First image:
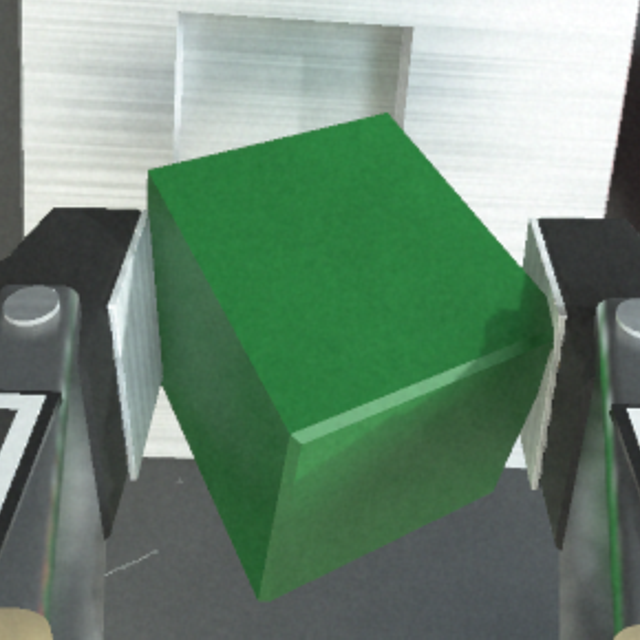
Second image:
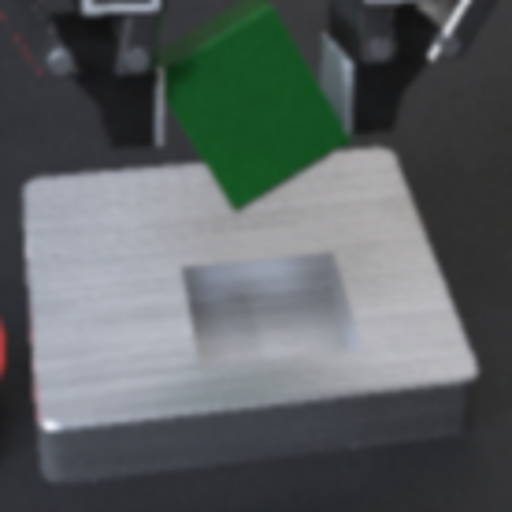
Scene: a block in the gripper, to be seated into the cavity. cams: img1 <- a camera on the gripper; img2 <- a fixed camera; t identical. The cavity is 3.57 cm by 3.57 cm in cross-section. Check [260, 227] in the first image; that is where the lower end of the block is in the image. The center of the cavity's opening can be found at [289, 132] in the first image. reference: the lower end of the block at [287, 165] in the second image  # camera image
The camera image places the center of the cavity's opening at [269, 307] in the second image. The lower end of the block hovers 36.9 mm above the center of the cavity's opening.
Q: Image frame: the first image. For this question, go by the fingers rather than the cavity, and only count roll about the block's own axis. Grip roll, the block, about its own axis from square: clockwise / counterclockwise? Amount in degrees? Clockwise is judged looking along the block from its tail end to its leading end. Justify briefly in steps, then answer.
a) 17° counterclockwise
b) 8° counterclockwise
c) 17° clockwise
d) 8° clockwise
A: Across its leading end, its midline runs from [149, 259] to [359, 199]
Square in the fingers, that would run from [150, 271] to [360, 188]
So it's rolled about 8° clockwise
=> d
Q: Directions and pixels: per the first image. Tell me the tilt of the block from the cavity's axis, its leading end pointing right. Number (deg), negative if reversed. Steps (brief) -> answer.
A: Leading end at [260, 227]
30 mm back along its center line: [393, 439]
If it were straight, that would be at [254, 364]
The difference has a component of 143.7 px right
At about 11.01 px/mm, that's 143.7 / 11.01 = 13.1 mm
Its tail end leans asin(13.1 / 30) = 26° that way, so its leading end points left
=> -26
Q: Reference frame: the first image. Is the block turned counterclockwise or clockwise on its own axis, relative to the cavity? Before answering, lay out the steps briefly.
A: Across its leading end, its midline runs from [149, 259] to [359, 199]
Matched to the cavity, that would run from [150, 254] to [358, 203]
So it's rolled about 3° counterclockwise
=> Counterclockwise
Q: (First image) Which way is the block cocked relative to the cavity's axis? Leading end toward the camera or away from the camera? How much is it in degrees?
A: Toward, 26°
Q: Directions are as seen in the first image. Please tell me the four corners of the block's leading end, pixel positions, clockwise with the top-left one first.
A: [151, 168], [377, 114], [343, 272], [148, 336]
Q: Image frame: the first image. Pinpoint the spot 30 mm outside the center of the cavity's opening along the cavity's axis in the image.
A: [292, 202]
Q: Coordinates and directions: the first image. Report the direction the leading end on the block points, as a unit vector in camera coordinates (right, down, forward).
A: [-0.47, -0.59, 0.65]
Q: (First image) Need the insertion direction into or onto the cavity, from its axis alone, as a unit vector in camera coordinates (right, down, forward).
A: [-0.06, -0.27, 0.96]
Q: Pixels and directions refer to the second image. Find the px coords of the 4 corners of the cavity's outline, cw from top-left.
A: [181, 267], [333, 251], [363, 349], [200, 367]
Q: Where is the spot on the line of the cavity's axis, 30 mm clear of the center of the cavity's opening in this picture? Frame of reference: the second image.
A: [270, 195]
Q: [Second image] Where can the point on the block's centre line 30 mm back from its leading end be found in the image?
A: [215, 46]
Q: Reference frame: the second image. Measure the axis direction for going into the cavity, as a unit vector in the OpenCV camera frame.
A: [-0.03, 0.88, 0.48]
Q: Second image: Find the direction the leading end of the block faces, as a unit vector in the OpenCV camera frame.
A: [0.50, 0.85, 0.17]
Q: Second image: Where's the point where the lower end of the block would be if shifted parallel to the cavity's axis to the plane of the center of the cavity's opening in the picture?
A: [285, 303]
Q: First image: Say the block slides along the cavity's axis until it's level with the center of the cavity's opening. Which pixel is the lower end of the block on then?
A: [264, 135]
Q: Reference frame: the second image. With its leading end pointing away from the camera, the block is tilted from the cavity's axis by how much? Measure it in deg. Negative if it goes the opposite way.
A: -19
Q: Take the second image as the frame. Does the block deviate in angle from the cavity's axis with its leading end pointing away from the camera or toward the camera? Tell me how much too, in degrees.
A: Toward, 19°
